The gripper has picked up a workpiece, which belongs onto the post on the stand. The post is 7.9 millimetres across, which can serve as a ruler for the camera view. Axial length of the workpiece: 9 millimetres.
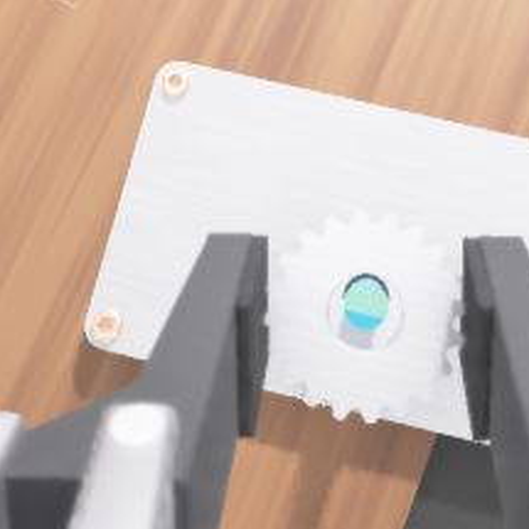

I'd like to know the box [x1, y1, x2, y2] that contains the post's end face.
[343, 281, 388, 330]
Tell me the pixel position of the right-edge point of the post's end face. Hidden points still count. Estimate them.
[389, 305]
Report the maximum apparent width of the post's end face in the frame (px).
48
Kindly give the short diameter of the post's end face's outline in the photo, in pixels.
46
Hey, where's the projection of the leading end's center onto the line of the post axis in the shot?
[365, 312]
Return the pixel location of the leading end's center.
[365, 310]
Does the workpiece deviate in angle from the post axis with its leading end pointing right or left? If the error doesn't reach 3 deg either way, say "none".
none
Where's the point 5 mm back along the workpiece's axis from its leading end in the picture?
[365, 312]
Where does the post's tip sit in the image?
[365, 305]
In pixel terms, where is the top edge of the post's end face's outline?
[365, 281]
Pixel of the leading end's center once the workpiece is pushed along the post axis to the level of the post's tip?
[365, 304]
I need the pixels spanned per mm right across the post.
5.9
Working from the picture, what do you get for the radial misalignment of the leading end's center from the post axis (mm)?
0
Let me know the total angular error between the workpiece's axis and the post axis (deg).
0
